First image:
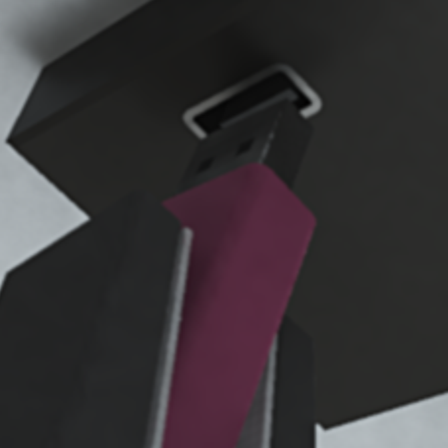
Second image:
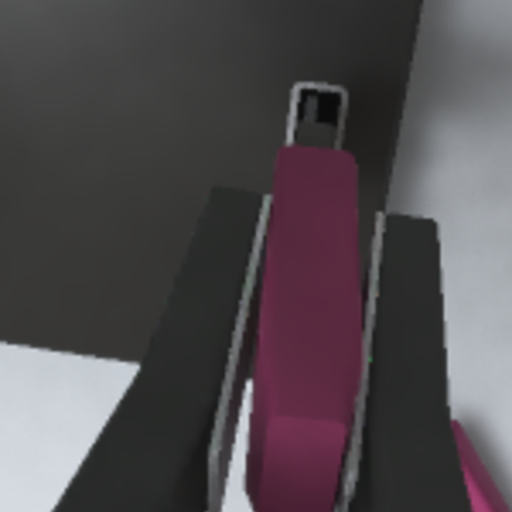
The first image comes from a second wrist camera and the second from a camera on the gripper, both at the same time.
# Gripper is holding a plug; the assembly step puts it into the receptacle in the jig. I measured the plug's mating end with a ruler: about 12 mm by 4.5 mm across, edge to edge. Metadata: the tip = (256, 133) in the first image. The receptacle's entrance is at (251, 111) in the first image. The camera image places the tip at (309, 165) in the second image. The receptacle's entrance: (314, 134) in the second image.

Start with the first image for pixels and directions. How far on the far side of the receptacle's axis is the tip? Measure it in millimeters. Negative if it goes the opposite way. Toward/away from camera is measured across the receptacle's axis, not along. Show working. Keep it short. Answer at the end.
The first image: tip at (256, 133), receptacle at (251, 111)
The second image: tip at (309, 165), receptacle at (314, 134)
Let g be the gap along the axis, d the offset away from the first image's camera, and s the offset to the right in the first image
s ≈ 1.2 mm
In the first image it looks 1.9 mm out along the axis: 0.68 g + 0.73 d = 1.9
In the second image it looks 3.8 mm out along the axis: 0.5 g - 0.71 d + 0.5 s = 3.8
Solving: g = 4.3 mm, d = -1.4 mm
So: -1.4
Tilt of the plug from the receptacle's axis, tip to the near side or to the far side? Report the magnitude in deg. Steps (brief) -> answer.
If it were straight, the plug would be seen about 44° from end-on
It's seen about 45° from end-on
Its tail end leans 45 - 44 = 1° to the far side, so its tip points to the near side
So: near side, 1°
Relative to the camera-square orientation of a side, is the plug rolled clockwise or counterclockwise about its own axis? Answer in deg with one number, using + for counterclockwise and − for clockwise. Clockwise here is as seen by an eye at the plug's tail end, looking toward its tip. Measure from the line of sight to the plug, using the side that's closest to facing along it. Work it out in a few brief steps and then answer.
Across its tip, its midline runs from (242, 117) to (270, 148)
Square to the camera, that would run from (235, 124) to (277, 142)
So it's rolled about 33° clockwise
So: -33
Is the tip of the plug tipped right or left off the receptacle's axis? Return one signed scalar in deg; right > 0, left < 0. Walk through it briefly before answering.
Tip at (256, 133)
20 mm back along its center line: (193, 280)
If it were straight, that would be at (208, 283)
The difference has a component of 15.1 px left
At about 11.3 px/mm, that's 15.1 / 11.3 = 1.3 mm
Its tail end leans asin(1.3 / 20) = 4° that way, so its tip points right
So: 4
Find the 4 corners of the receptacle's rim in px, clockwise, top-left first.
(189, 117), (282, 68), (315, 103), (222, 150)
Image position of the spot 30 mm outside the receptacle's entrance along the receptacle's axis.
(176, 337)
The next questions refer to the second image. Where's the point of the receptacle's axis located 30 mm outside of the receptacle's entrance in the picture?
(296, 280)
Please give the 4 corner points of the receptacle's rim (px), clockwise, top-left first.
(299, 86), (342, 92), (329, 180), (288, 174)
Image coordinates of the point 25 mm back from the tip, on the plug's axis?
(305, 281)
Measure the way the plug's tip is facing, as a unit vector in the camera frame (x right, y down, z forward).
[-0.02, -0.48, 0.88]
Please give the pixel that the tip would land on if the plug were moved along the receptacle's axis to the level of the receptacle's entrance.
(312, 147)
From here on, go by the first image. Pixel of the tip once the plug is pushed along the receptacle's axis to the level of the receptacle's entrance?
(265, 104)
